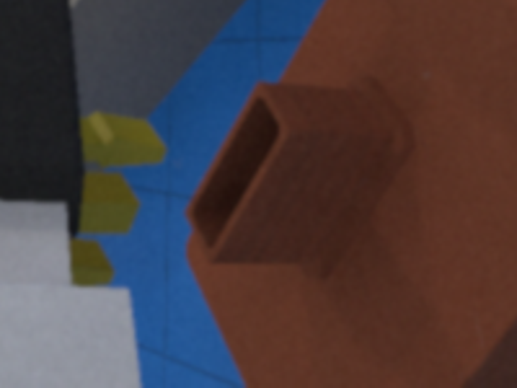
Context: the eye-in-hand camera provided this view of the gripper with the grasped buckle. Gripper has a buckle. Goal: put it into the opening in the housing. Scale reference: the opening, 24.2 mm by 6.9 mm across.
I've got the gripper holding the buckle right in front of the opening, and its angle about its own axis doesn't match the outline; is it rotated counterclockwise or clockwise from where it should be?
It's rotated 8° counterclockwise from where it should be.

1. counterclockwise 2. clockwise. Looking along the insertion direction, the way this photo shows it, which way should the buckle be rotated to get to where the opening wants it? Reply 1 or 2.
2

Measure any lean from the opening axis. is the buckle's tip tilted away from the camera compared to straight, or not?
yes

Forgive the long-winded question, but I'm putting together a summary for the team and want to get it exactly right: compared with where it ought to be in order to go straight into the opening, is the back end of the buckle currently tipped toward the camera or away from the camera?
Toward

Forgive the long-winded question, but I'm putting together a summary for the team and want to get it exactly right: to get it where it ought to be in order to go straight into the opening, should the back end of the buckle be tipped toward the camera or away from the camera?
Away

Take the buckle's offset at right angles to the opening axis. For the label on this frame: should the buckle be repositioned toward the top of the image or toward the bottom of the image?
Top

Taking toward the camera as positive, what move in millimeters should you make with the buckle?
-12 mm
